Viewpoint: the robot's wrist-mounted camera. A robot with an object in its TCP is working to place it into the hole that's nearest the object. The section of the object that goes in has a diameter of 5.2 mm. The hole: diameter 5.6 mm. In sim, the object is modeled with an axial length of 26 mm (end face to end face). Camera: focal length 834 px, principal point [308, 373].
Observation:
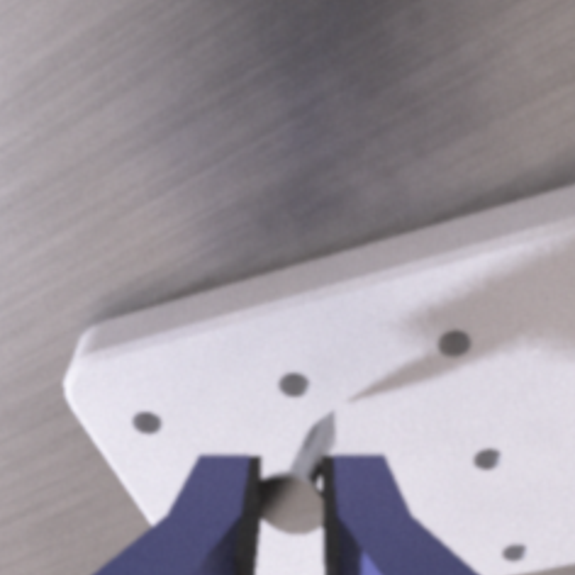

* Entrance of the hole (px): [294, 385]
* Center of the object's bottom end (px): [332, 412]
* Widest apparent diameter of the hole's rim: 32 px
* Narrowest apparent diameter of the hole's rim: 25 px
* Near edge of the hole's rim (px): [294, 372]
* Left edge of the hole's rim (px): [278, 385]
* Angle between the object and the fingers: 21°
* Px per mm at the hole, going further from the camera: 4.4
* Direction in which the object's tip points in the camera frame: [0.28, -0.50, 0.82]
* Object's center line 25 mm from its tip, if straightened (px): [334, 520]
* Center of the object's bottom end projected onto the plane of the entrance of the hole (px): [332, 406]

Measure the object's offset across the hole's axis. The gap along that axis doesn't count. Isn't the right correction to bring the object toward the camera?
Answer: Yes

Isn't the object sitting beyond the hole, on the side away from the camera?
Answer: Yes

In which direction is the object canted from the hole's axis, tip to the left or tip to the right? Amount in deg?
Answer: Right, 15°

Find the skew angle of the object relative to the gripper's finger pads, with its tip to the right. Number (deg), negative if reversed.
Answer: +16

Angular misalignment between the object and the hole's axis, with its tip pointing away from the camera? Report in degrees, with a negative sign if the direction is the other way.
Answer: +7

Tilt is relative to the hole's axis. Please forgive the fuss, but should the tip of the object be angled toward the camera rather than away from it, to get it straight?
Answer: Yes
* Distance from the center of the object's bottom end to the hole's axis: 8 mm
